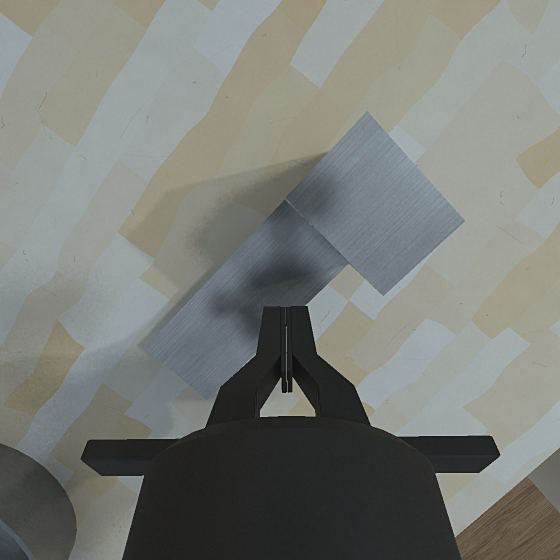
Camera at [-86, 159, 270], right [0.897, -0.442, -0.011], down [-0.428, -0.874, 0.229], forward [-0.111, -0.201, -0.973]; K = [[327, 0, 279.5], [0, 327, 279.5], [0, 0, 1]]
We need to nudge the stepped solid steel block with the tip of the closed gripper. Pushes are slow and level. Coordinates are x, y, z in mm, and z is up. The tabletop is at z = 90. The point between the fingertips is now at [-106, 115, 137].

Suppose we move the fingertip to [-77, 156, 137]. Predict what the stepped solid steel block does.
It slides along with almost no turn.

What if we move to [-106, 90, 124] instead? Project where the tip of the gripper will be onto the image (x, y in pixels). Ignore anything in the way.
[308, 352]
